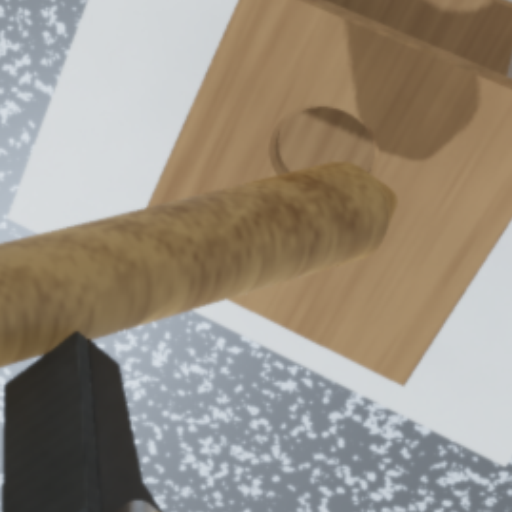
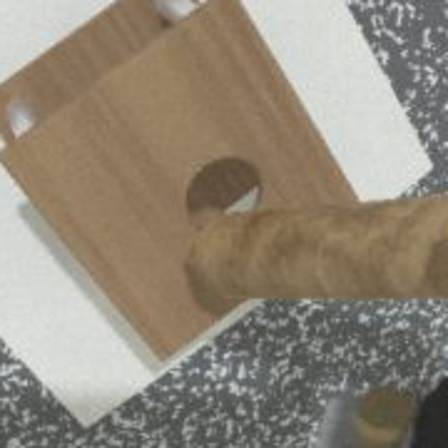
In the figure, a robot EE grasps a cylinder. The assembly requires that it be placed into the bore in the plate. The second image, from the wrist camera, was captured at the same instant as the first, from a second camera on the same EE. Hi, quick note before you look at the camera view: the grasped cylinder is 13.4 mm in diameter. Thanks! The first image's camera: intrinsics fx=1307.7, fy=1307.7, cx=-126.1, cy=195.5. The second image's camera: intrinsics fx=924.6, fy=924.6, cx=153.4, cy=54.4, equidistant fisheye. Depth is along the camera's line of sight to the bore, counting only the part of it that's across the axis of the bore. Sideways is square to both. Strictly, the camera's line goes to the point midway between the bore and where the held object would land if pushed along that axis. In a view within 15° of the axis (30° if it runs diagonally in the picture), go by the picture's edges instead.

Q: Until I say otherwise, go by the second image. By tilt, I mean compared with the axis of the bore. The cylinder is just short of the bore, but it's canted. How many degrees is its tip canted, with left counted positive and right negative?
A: +32°
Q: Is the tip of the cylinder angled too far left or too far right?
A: Too far left
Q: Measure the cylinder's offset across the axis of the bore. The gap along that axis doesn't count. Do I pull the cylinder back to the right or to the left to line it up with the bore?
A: right
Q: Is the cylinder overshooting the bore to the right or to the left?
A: left
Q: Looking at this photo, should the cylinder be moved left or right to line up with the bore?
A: It should be moved right.
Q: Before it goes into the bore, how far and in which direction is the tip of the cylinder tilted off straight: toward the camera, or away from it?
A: 2° away from the camera
